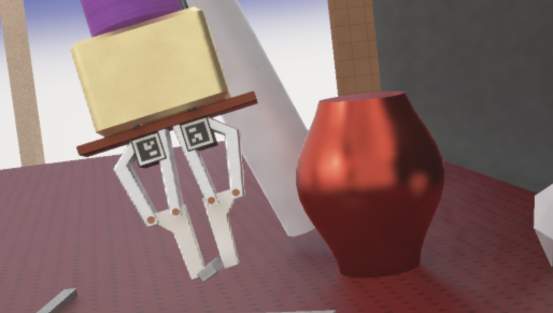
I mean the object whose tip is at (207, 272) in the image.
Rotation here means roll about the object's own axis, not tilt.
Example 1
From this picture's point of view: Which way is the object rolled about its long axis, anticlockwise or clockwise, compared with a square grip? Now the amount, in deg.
Anticlockwise, 18 deg

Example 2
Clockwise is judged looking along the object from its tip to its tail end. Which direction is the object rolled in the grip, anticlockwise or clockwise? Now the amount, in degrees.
Anticlockwise, 18 deg
